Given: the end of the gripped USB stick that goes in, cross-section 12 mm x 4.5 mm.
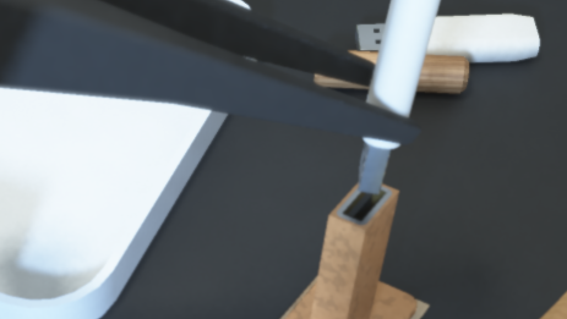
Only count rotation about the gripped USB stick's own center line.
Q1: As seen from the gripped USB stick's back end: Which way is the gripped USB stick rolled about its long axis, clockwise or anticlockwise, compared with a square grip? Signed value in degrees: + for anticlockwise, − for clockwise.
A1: -28
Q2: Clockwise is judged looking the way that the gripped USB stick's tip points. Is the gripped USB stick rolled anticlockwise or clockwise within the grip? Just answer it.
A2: Clockwise
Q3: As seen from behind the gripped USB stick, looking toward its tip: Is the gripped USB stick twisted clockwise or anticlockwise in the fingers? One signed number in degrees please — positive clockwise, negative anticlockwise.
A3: 28
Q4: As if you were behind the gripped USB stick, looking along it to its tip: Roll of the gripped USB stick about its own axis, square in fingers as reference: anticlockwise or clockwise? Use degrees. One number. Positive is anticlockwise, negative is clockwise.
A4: -28
